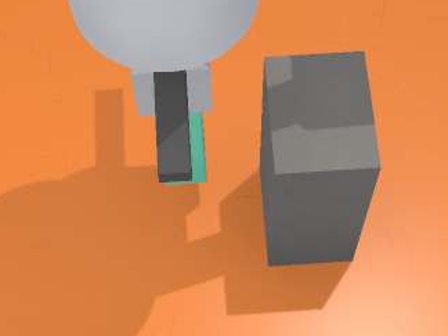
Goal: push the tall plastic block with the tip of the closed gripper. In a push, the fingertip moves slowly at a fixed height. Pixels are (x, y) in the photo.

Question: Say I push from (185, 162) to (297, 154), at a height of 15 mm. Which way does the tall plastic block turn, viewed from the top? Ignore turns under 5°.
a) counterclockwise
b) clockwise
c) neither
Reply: b
